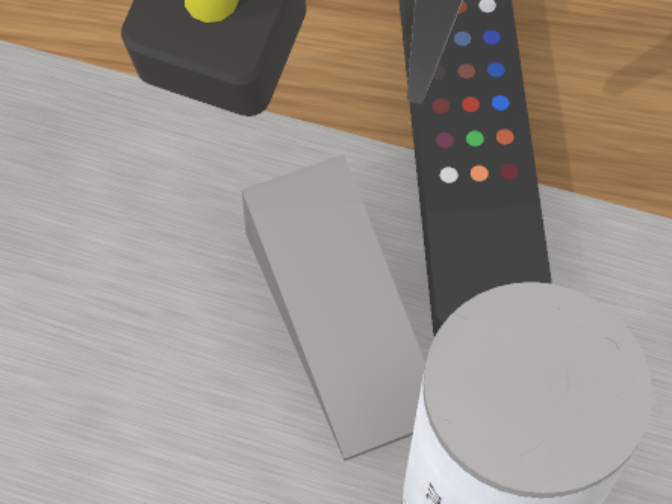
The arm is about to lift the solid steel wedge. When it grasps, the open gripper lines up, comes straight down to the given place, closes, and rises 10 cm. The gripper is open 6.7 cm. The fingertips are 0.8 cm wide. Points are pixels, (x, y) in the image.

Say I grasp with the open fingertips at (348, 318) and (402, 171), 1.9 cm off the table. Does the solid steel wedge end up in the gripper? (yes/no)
no
